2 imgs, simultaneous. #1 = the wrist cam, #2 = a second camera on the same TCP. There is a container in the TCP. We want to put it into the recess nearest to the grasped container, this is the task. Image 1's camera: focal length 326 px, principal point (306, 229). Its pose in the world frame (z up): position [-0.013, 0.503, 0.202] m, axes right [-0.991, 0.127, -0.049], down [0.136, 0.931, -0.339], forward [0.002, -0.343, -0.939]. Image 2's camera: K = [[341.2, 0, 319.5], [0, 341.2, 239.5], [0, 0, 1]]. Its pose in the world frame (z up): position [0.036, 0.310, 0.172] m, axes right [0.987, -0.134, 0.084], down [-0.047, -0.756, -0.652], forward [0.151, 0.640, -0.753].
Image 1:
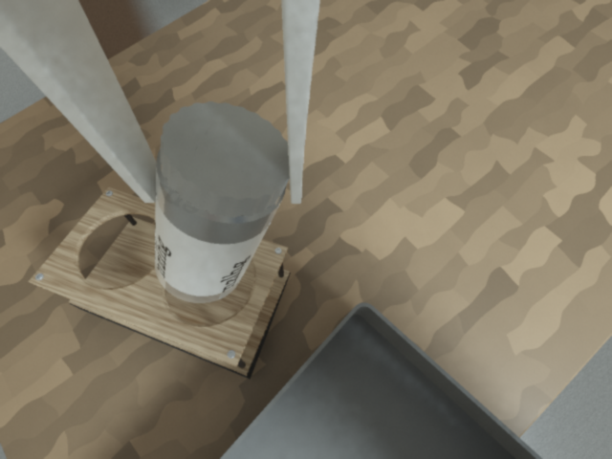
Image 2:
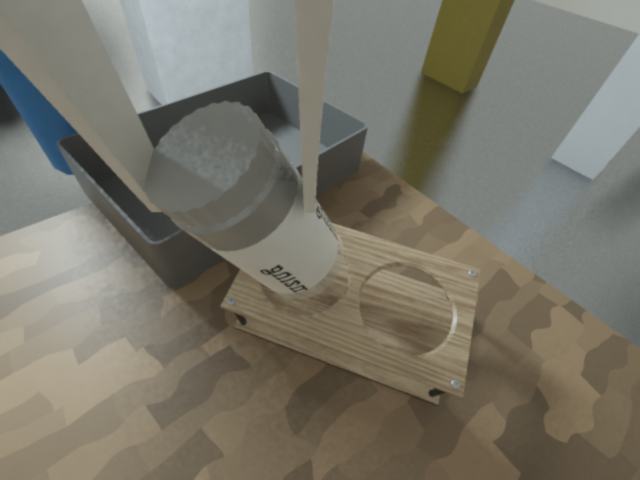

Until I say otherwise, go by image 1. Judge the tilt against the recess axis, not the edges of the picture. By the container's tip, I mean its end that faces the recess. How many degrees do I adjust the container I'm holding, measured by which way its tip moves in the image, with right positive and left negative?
20°

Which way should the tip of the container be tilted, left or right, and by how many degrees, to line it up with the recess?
Right, 20 degrees

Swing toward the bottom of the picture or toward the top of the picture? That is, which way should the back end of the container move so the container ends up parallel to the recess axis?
down

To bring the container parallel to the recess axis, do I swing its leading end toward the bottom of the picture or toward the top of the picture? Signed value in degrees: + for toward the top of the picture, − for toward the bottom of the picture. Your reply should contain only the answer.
3

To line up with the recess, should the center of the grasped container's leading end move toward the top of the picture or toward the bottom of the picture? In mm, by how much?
2 mm down

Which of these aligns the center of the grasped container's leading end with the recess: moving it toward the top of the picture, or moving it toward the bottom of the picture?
down

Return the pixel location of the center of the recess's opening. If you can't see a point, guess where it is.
(209, 279)

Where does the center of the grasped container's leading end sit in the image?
(201, 263)

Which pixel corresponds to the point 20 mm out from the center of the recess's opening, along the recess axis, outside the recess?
(202, 267)

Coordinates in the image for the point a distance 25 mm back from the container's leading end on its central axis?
(206, 245)

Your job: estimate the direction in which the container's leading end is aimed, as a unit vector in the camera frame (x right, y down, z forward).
[-0.36, 0.52, 0.77]

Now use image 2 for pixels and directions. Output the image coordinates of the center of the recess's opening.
(304, 271)

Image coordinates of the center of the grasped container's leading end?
(303, 258)

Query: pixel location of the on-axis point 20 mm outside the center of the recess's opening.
(303, 258)

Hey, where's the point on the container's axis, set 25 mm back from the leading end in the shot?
(287, 242)

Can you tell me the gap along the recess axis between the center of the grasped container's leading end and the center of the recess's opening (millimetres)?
23

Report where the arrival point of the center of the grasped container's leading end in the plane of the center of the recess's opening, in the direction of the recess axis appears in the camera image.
(304, 273)

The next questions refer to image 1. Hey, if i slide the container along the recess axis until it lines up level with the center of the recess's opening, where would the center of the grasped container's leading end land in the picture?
(209, 277)
